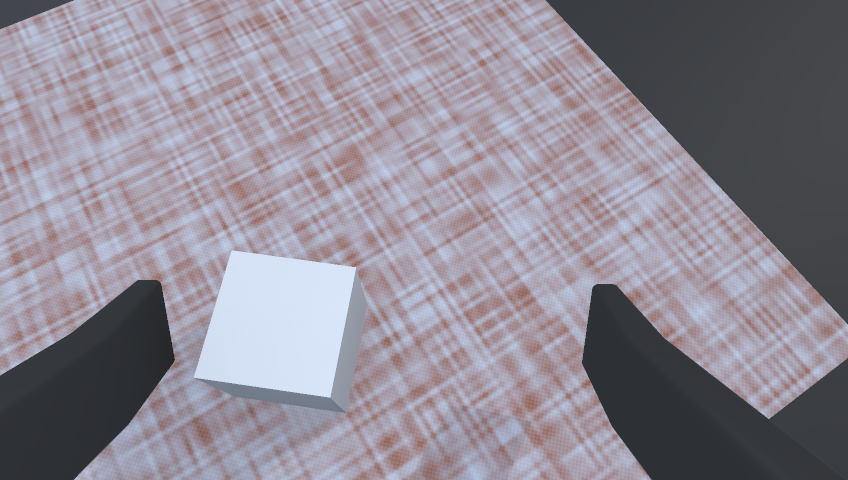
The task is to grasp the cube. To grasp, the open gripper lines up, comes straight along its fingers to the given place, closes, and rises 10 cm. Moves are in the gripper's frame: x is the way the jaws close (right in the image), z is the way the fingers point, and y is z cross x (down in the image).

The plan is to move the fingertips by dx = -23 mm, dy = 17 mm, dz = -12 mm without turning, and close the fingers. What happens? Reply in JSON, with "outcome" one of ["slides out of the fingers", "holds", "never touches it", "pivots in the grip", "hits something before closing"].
{"outcome": "slides out of the fingers"}
